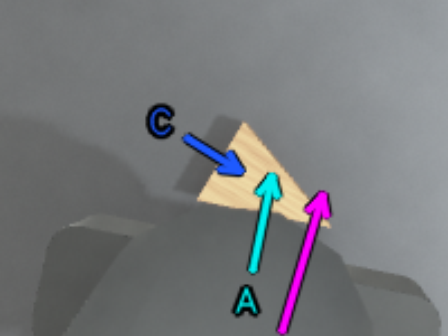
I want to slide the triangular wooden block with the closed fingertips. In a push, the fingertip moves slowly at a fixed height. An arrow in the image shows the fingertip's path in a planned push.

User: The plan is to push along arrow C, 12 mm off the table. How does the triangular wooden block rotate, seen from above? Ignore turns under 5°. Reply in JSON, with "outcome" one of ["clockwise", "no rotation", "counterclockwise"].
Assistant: {"outcome": "no rotation"}
